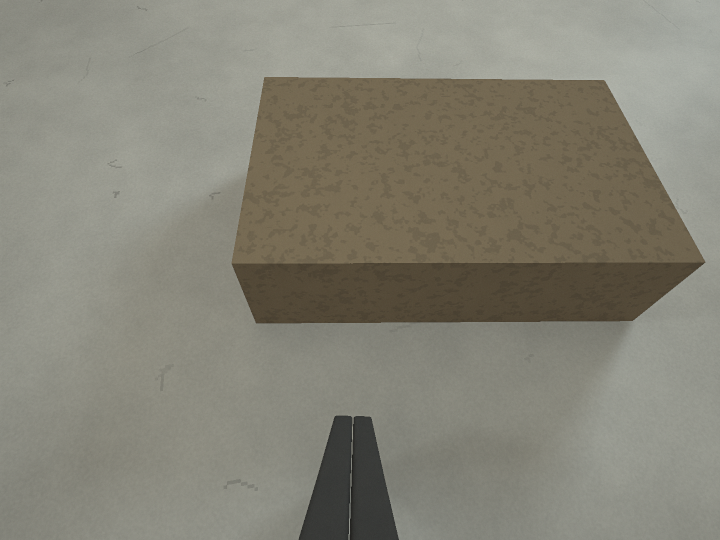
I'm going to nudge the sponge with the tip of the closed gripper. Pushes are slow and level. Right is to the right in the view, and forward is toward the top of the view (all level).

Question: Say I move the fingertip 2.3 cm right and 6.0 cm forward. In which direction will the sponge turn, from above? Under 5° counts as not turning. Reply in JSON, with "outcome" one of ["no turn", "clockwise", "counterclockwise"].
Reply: {"outcome": "no turn"}

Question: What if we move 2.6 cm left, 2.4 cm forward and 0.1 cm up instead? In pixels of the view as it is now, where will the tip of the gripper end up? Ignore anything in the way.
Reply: [248, 336]
